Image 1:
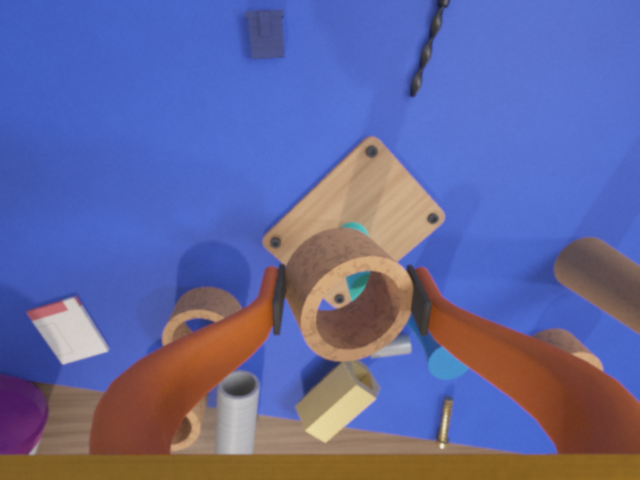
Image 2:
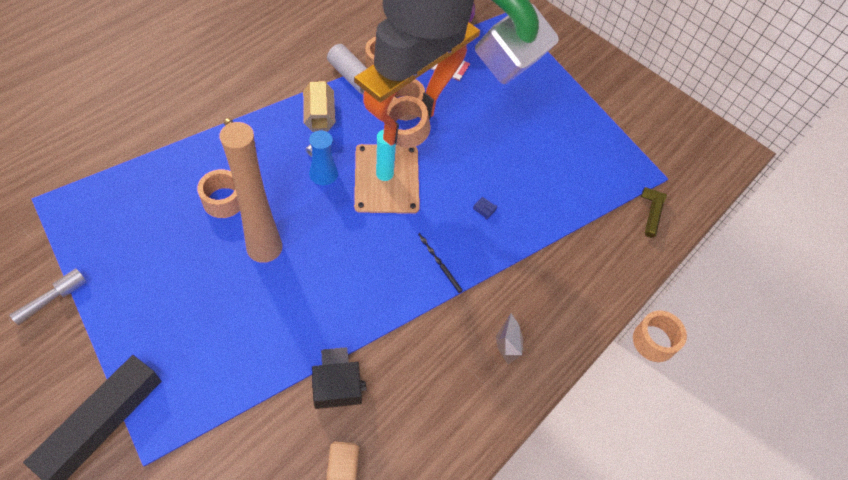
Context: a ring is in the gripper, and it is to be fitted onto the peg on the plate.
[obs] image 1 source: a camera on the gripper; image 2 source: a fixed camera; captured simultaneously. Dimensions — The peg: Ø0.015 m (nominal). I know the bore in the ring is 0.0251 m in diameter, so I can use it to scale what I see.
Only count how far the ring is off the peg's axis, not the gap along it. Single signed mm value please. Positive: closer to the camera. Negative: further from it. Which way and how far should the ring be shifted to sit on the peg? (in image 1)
-13.9
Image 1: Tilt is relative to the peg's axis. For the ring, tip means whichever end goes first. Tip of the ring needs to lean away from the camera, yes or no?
Yes
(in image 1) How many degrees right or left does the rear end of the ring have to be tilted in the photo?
13° left.
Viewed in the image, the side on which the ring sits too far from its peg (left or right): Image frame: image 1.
Left
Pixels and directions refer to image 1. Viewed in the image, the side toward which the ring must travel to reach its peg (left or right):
Right
